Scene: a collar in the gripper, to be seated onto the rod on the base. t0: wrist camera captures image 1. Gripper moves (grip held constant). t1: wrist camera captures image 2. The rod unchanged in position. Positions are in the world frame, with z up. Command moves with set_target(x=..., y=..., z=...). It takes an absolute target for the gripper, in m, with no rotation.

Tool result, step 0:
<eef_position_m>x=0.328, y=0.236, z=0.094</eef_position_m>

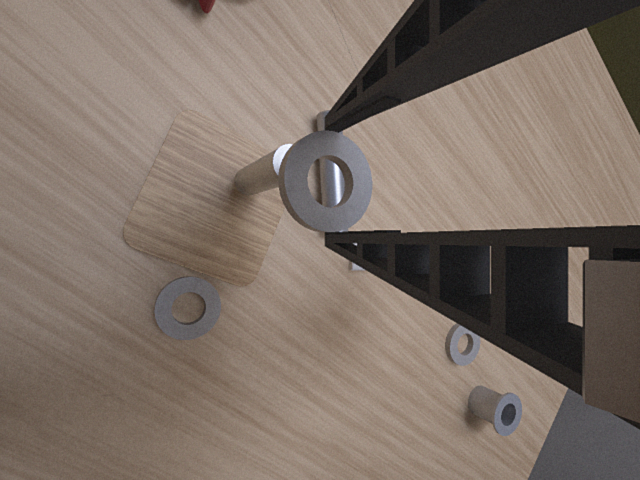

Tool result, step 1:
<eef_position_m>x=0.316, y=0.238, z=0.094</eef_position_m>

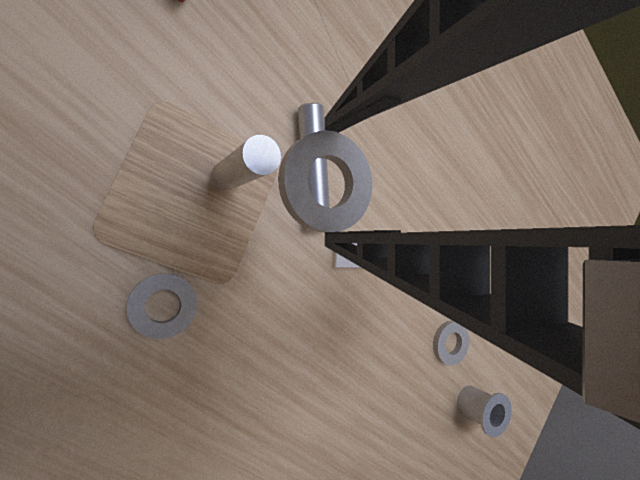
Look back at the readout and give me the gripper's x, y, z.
x=0.316, y=0.238, z=0.094
